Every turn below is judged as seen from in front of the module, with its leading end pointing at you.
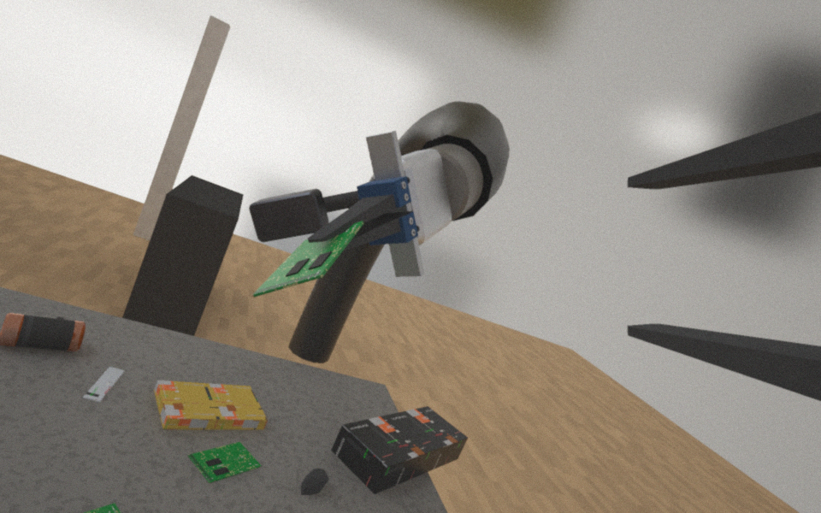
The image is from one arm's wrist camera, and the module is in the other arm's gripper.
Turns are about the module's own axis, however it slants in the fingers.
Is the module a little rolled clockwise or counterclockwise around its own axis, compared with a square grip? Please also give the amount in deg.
10° counterclockwise
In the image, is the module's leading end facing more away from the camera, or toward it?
toward
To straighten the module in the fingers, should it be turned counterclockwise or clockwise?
clockwise
